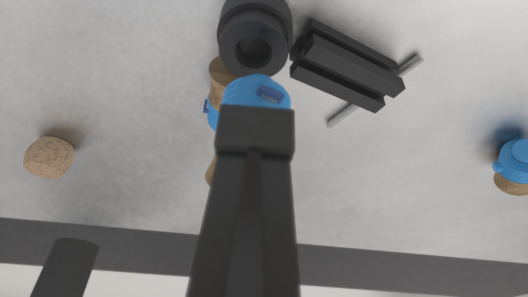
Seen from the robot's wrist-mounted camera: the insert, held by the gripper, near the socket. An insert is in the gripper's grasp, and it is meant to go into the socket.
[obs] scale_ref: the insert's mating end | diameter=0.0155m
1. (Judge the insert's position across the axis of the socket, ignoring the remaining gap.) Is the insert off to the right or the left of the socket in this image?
The right

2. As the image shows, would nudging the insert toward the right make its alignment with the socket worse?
Yes

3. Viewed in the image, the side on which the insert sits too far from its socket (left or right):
Right

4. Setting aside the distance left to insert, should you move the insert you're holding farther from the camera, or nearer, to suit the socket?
Nearer

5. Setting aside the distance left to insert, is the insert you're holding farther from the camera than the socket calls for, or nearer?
Farther

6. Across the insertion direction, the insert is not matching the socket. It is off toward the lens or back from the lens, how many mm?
Back from the lens, 5 mm.
